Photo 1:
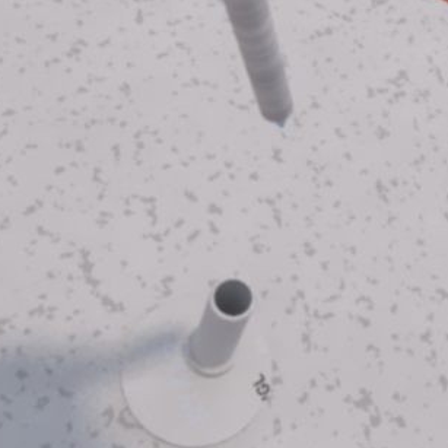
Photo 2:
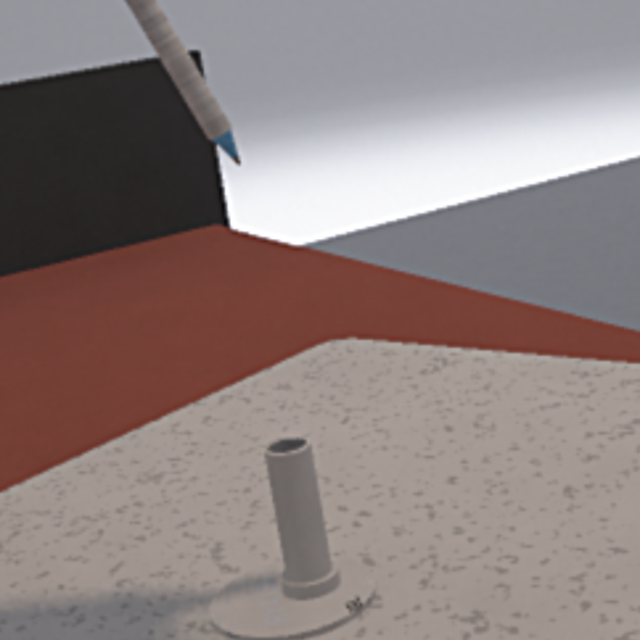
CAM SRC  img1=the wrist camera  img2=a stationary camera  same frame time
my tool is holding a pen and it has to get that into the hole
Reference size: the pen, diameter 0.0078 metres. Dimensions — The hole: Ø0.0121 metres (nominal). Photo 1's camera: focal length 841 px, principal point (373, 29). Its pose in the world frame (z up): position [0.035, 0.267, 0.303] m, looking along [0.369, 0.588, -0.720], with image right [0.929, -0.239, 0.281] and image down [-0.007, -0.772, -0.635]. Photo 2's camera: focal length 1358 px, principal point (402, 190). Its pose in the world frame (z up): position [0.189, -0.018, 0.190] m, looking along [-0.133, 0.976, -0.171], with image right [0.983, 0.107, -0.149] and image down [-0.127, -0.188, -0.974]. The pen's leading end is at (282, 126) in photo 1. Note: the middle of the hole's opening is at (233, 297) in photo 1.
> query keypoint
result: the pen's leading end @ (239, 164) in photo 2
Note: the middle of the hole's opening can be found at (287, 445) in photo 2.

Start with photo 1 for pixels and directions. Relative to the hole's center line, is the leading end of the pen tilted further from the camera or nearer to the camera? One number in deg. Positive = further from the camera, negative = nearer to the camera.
16
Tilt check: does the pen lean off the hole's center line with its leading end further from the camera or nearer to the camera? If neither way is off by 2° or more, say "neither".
Further
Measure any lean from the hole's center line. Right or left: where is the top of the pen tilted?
left
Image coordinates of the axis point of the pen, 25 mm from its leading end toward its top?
(268, 80)
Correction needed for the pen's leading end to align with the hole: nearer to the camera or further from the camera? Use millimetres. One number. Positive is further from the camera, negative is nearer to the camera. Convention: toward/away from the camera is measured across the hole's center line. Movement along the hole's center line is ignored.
-5.2
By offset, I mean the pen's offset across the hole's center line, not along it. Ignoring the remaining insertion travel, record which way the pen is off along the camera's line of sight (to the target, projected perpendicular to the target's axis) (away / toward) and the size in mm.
Away, 5.2 mm
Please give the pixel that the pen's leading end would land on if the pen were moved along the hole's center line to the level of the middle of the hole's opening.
(226, 278)
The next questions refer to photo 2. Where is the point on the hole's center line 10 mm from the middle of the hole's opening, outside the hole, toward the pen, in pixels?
(281, 414)
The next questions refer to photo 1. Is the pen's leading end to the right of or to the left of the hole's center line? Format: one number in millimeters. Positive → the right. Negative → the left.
-4.2
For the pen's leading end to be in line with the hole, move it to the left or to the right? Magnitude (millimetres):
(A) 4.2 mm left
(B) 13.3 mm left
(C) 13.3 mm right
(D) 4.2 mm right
D
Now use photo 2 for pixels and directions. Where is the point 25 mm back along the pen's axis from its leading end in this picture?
(196, 93)
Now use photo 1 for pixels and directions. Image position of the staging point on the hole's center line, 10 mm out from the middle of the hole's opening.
(238, 284)
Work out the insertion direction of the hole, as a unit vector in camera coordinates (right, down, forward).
[-0.28, 0.64, 0.72]
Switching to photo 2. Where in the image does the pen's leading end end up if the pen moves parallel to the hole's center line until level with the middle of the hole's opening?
(287, 437)
